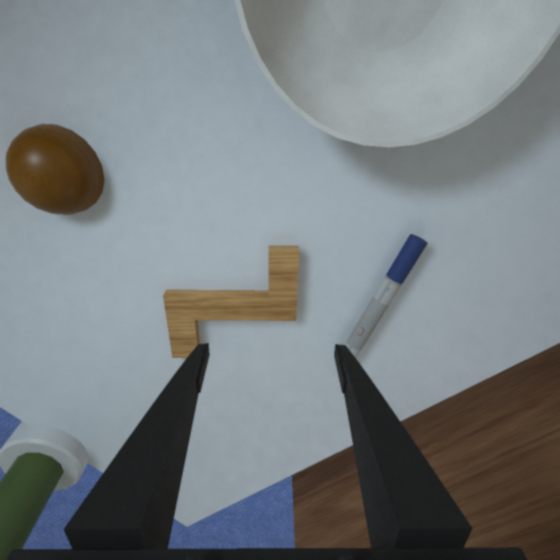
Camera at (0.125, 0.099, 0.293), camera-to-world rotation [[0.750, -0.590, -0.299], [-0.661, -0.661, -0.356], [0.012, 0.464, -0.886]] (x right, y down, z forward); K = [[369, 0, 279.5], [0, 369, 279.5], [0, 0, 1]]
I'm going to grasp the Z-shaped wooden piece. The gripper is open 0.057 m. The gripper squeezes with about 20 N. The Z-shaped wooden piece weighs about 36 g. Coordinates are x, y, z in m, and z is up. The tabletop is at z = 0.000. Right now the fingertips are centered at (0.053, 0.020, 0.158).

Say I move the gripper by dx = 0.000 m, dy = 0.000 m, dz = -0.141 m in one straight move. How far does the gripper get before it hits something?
All the way

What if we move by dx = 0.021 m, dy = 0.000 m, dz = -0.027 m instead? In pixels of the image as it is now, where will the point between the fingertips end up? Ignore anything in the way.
(302, 293)

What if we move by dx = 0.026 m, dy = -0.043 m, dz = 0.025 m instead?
(387, 414)

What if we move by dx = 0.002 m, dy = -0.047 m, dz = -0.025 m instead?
(330, 368)

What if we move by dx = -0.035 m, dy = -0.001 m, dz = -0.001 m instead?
(220, 385)
